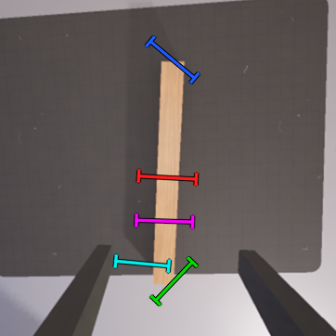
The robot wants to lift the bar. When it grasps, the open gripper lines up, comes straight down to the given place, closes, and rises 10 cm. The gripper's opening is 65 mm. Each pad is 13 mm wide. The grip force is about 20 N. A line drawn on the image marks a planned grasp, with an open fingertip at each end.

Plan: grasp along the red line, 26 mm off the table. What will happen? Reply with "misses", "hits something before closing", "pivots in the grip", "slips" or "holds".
holds
